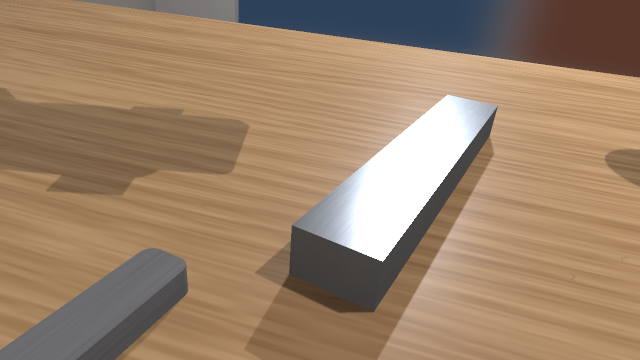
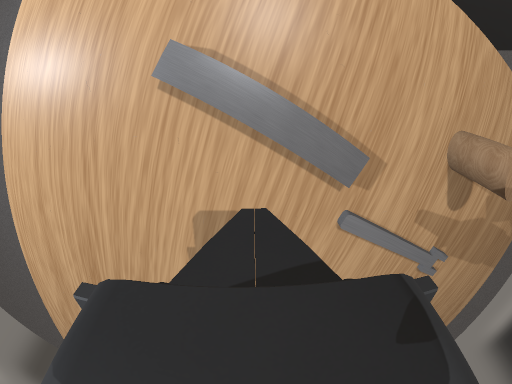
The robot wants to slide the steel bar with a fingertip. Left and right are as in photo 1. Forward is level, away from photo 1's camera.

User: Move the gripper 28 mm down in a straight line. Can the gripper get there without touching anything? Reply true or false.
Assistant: true
